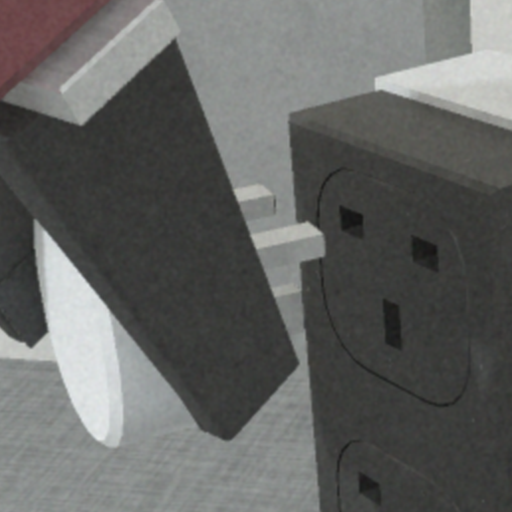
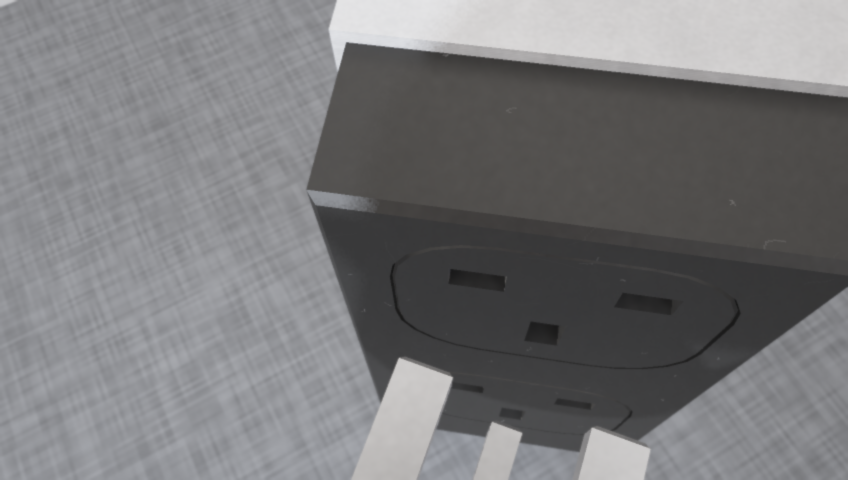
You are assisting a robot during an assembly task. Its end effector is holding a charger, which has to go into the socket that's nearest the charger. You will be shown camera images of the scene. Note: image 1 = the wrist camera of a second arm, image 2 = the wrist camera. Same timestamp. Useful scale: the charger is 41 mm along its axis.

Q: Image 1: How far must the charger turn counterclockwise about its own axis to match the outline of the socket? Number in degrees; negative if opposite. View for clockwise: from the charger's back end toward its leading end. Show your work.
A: Across its leading end, its midline runs from (292, 207) to (302, 327)
Matched to the socket, that would run from (292, 206) to (303, 327)
So it's rolled about 1° clockwise
So: 1
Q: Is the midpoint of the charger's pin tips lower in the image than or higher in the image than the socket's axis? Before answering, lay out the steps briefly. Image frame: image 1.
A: Leading end at (297, 268), socket at (390, 286)
Gap along the axis ≈ 16.5 mm
Pushed straight in, it lands at (373, 244)
Its miss has a component of 45.8 px toward the top of the picture
Scale that way ≈ 5.52 px/mm
Offset = 45.8 / 5.52 = 8.3 mm
So: Higher
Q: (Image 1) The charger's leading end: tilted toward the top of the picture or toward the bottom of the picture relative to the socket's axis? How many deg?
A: Down, 4°
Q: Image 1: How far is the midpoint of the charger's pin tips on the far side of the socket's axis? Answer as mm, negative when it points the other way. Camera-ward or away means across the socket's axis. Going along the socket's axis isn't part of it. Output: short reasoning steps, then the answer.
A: Image 1: leading end at (297, 268), socket at (390, 286)
Image 2: leading end at (511, 418), socket at (551, 317)
Let g be the gap along the axis, d the offset away from image 1's camera, and s the offset downward in image 1
s ≈ -8.3 mm
In image 1 it looks 14.4 mm out along the axis: 0.84 g + 0.54 d + 0.01 s = 14.4
In image 2 it looks -3.7 mm across the axis (right is positive): -0.94 d + 0.34 s = -3.7
Solving: g = 16.6 mm, d = 0.9 mm
So: 0.9
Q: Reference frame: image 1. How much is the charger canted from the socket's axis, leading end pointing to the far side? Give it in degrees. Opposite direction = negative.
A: -10
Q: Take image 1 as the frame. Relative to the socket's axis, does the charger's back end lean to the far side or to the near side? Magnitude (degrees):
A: Far side, 10°
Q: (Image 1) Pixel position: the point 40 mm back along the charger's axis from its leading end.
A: (78, 319)
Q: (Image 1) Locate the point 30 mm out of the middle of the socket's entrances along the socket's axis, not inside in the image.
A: (250, 334)
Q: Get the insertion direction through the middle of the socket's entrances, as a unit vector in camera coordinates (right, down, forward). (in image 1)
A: [0.80, -0.28, 0.53]
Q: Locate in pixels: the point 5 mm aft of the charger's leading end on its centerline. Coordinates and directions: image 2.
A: (498, 457)
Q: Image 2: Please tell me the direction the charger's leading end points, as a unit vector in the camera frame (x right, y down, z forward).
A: [0.35, -0.85, 0.40]
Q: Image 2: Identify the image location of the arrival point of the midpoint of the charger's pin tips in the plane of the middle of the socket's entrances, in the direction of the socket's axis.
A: (524, 294)
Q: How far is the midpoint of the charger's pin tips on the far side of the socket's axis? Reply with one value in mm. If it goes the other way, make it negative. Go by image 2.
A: -7.4
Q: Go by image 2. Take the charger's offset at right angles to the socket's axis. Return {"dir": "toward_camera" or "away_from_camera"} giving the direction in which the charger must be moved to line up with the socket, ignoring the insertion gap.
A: {"dir": "away_from_camera"}
